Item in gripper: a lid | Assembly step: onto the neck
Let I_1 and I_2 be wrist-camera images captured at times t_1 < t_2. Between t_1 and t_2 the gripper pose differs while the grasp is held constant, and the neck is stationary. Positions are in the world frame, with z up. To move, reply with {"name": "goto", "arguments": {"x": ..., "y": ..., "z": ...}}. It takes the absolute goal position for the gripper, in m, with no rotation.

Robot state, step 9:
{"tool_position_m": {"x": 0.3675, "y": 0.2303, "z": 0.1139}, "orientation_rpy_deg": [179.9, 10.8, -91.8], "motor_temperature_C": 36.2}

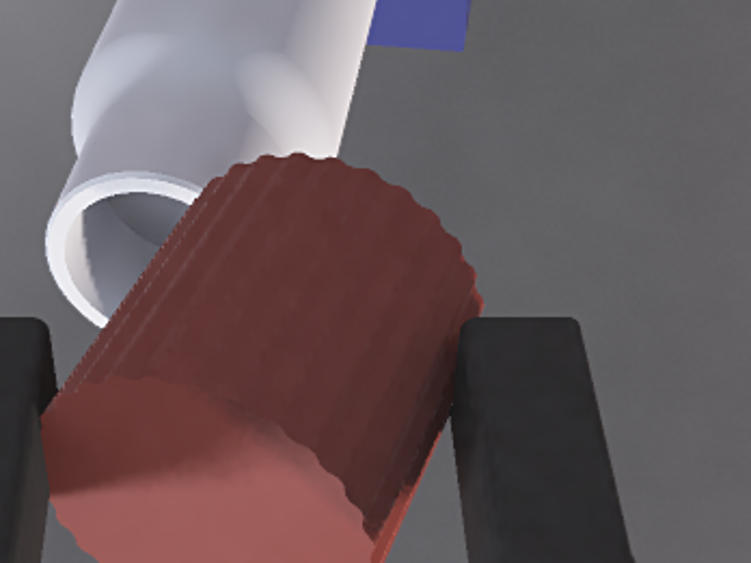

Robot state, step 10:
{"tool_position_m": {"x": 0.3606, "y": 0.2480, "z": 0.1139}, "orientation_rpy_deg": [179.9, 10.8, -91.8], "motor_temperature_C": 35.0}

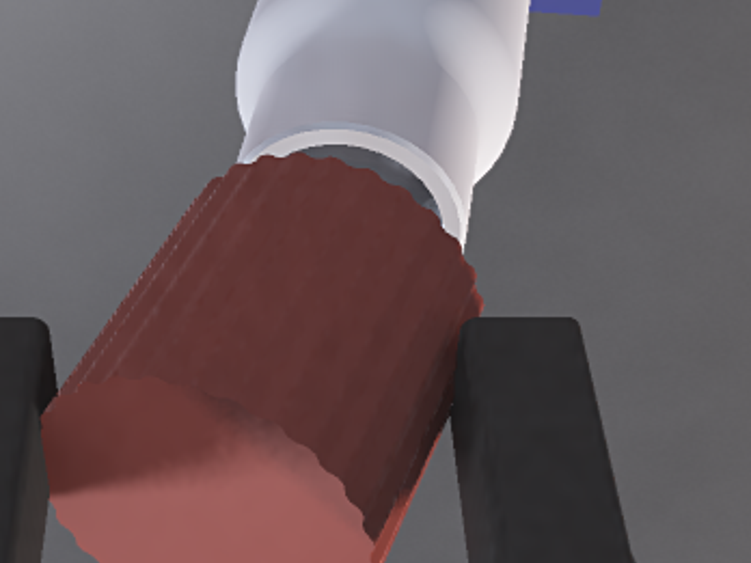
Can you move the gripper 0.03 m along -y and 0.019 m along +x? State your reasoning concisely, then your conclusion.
Now at {"x": 0.3606, "y": 0.2480, "z": 0.1139}
Move by {"x": 0.0190, "y": -0.0300, "z": 0.0000}
x: 0.3606 + 0.0190 = 0.3796
y: 0.2480 - 0.0300 = 0.2180
z: 0.1139 + 0.0000 = 0.1139
Answer: {"name": "goto", "arguments": {"x": 0.3796, "y": 0.2180, "z": 0.1139}}

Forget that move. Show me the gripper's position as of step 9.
{"x": 0.3675, "y": 0.2303, "z": 0.1139}

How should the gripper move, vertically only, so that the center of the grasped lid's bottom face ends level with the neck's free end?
{"name": "goto", "arguments": {"x": 0.3606, "y": 0.2480, "z": 0.1043}}
